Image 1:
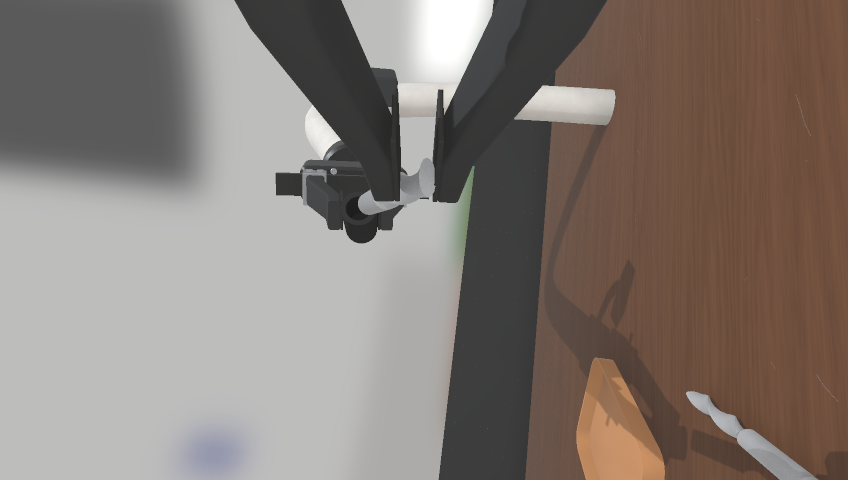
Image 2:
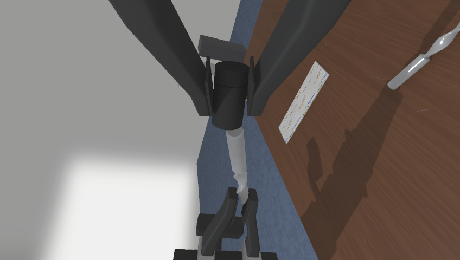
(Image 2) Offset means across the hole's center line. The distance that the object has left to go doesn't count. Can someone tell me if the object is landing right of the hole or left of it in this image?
It's landing right of it.
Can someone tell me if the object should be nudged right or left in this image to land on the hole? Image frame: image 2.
It should be nudged left.
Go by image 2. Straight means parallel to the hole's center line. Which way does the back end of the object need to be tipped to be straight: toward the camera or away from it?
The back end needs to be tipped toward the camera.
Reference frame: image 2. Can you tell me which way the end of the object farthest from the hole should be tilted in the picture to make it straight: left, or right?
Left
